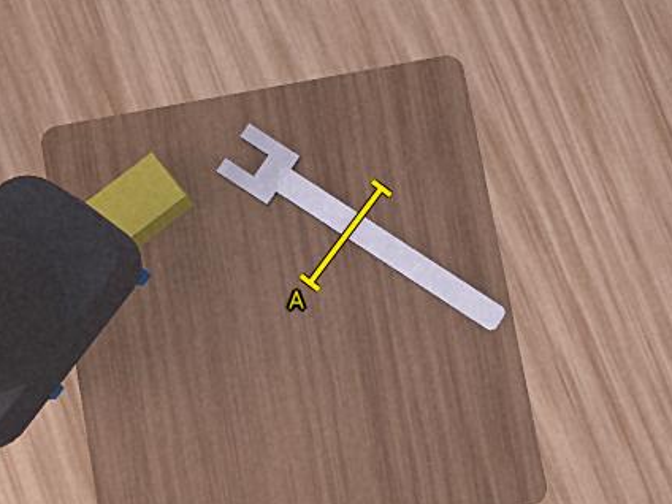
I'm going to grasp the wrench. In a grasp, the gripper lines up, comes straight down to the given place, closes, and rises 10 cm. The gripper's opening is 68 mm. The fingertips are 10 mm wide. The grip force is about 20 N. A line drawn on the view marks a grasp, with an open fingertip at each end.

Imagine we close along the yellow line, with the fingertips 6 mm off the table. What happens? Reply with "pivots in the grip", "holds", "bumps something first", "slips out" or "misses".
holds
